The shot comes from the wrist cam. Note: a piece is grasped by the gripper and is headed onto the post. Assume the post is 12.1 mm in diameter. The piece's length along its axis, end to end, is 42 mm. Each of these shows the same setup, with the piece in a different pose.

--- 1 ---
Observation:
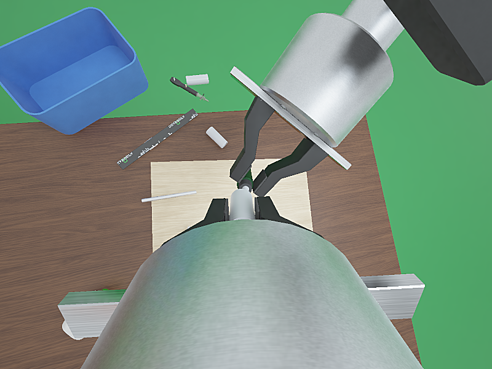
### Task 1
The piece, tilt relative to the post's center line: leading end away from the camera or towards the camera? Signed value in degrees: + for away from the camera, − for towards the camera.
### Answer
0
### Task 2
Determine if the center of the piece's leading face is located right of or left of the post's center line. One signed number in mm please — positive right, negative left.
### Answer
-3.8

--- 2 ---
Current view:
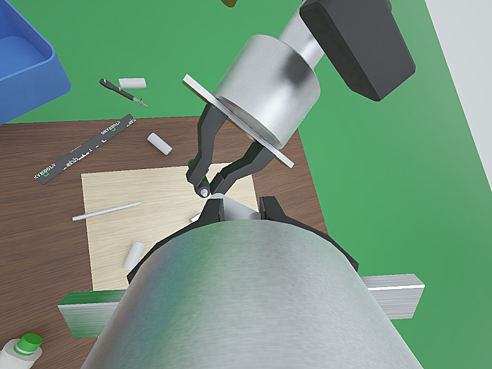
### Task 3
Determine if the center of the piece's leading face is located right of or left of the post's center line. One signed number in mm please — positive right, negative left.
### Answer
+5.7

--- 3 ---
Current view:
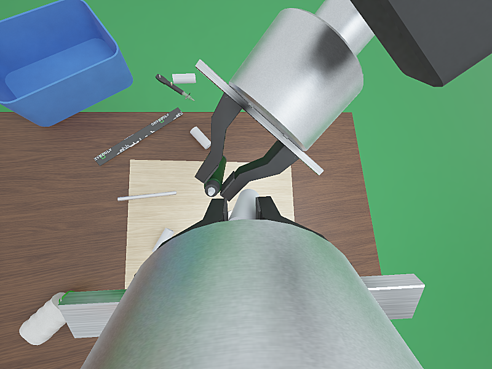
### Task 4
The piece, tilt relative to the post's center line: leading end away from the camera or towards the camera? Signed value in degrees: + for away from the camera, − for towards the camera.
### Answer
-2
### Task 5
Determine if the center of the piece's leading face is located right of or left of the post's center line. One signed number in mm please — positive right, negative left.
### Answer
+30.4

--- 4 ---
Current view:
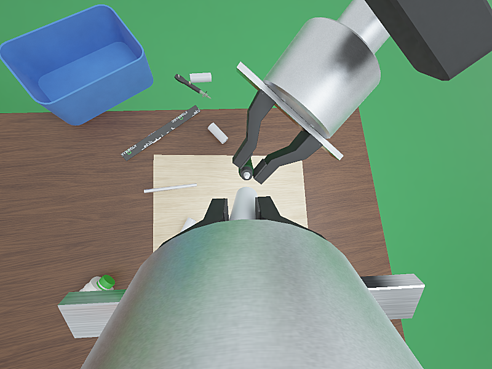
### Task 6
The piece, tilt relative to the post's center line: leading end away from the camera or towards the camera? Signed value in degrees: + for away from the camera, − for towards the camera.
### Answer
-4
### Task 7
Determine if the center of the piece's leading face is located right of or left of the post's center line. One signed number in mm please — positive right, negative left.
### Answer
-2.1
